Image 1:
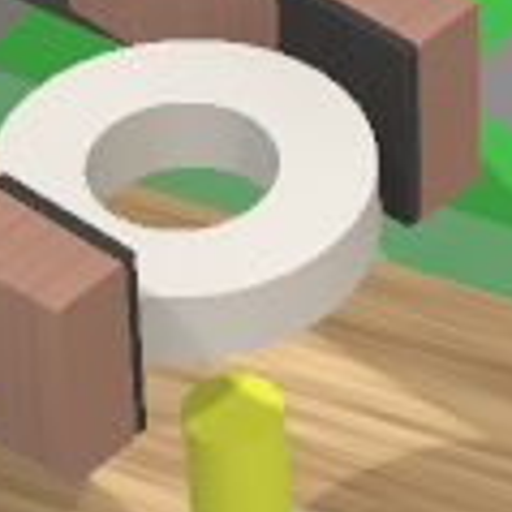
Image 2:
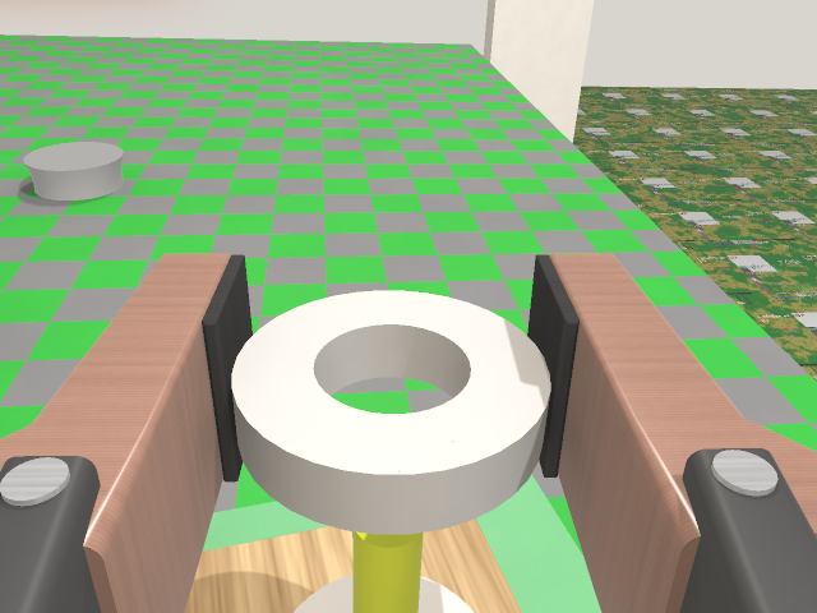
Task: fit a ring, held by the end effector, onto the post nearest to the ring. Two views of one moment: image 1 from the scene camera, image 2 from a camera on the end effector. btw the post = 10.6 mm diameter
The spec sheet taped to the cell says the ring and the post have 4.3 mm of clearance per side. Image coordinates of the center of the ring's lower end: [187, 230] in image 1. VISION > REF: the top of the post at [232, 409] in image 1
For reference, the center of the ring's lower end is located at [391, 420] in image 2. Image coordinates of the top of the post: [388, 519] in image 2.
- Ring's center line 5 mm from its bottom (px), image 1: [184, 193]
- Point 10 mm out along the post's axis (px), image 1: [226, 338]
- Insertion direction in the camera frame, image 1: [0.00, 0.70, 0.72]
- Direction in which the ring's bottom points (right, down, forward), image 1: [0.00, 0.70, 0.71]
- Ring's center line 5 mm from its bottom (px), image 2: [392, 388]
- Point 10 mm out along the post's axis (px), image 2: [390, 468]
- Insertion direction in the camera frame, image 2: [-0.04, 0.88, 0.48]
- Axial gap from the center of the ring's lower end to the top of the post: 0.022 m
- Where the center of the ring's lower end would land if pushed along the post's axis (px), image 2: [387, 542]
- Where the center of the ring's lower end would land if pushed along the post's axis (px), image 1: [202, 390]
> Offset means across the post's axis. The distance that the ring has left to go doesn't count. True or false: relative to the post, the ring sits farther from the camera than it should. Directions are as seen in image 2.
False
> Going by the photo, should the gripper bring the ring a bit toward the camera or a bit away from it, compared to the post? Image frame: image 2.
A bit away from the camera, 4 mm.
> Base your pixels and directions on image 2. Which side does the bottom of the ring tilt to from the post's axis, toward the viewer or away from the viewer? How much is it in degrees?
0°
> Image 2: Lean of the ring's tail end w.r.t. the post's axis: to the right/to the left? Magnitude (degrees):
0°
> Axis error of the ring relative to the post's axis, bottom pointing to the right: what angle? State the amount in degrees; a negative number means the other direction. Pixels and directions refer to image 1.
0
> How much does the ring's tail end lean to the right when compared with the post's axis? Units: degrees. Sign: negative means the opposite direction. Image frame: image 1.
0
